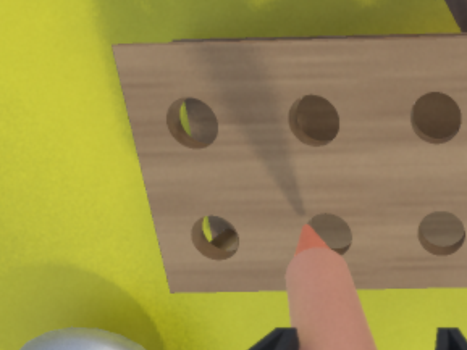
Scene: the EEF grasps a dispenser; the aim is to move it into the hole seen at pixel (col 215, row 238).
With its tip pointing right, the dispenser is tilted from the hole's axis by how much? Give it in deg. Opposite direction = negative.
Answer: -19
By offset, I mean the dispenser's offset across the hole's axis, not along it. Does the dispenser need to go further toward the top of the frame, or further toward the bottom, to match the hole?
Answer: Further toward the bottom
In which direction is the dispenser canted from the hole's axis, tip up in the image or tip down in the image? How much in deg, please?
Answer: 0°
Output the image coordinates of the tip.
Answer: (306, 228)
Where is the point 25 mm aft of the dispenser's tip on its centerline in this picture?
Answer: (315, 265)
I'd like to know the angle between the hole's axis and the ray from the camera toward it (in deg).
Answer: 30°
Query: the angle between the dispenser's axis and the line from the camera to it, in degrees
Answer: 19°
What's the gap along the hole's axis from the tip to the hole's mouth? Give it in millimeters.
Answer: 4 mm
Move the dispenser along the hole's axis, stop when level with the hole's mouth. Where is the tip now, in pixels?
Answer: (310, 223)
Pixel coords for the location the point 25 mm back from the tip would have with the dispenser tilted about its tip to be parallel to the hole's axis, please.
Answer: (275, 266)
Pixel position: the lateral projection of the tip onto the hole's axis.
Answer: (209, 243)
